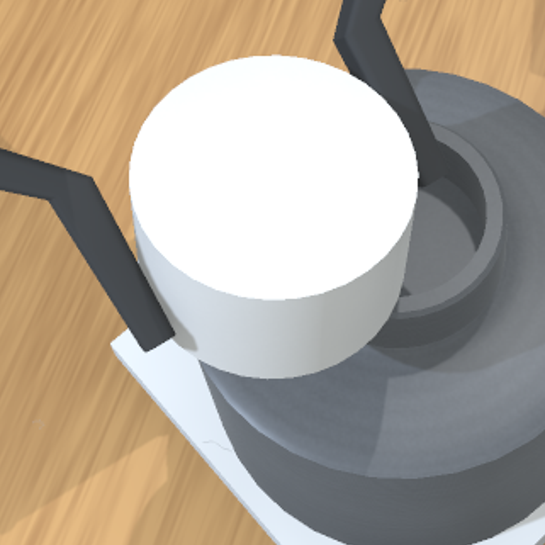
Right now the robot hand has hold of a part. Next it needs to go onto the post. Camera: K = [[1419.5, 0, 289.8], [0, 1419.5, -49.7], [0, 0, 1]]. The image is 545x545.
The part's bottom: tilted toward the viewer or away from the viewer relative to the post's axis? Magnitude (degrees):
Toward, 4°
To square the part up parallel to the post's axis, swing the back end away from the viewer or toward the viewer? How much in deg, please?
Toward, 4°
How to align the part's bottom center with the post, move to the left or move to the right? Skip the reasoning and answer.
Right
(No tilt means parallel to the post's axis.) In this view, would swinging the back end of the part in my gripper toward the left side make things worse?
No
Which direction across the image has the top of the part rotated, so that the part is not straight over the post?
Right
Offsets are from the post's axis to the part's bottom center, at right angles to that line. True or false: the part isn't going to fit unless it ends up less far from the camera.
False
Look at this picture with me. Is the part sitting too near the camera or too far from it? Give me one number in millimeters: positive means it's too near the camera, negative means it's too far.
+10.1 mm
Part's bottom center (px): (271, 254)
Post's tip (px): (394, 210)
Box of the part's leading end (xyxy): [138, 144, 404, 379]
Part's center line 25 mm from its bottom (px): (273, 170)
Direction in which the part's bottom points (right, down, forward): [-0.02, 0.67, 0.74]
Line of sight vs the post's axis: 28°
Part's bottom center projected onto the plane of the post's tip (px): (278, 281)
